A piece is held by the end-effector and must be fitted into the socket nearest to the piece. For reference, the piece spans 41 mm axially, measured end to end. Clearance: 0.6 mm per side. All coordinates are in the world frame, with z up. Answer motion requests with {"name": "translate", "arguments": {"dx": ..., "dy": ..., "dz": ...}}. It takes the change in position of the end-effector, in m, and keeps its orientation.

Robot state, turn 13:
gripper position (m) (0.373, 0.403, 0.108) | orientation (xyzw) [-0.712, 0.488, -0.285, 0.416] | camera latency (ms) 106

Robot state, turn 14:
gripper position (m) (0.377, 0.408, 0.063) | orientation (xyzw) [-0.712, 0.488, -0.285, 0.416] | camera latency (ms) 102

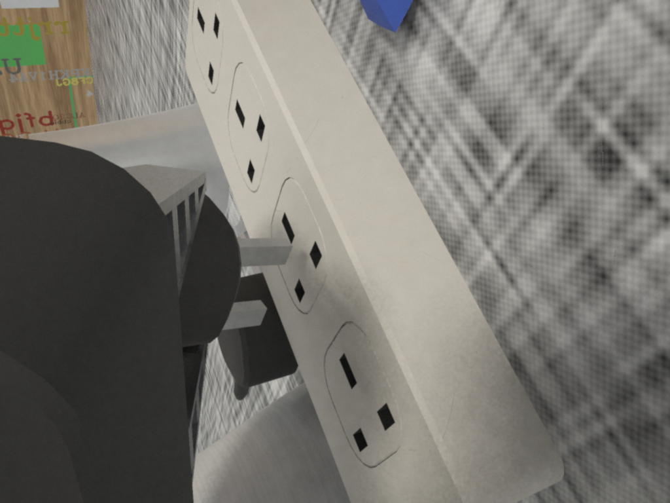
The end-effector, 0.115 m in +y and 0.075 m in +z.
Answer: {"name": "translate", "arguments": {"dx": 0.000, "dy": 0.115, "dz": 0.075}}

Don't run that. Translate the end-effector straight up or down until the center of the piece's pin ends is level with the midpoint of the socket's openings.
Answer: {"name": "translate", "arguments": {"dx": 0.000, "dy": 0.000, "dz": -0.013}}
